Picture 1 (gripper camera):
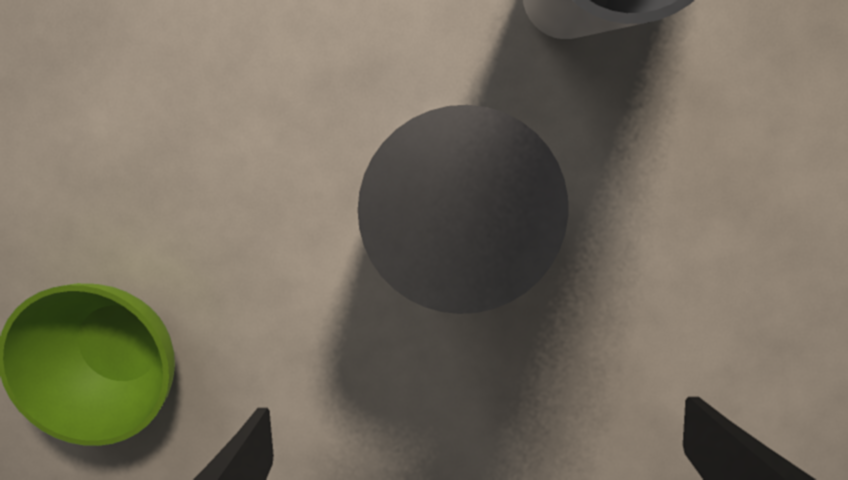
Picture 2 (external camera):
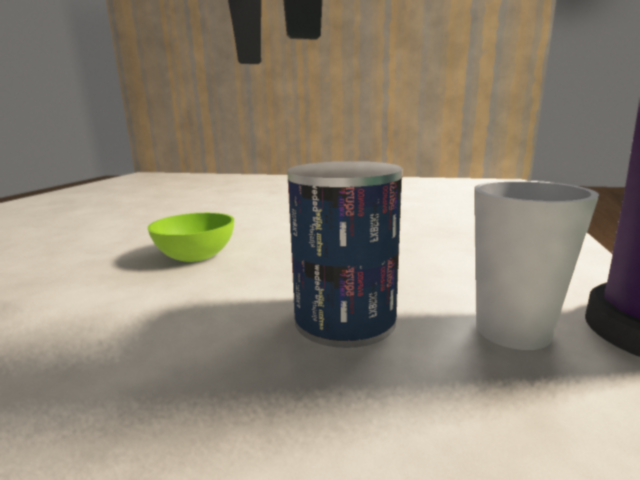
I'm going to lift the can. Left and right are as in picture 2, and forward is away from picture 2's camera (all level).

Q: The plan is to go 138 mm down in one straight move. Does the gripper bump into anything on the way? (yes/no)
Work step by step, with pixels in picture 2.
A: Path of the gripper's tip: [271, 54] to [284, 280]
Height above the table: 177 mm to 39 mm
Nothing is in the way.
Answer: no
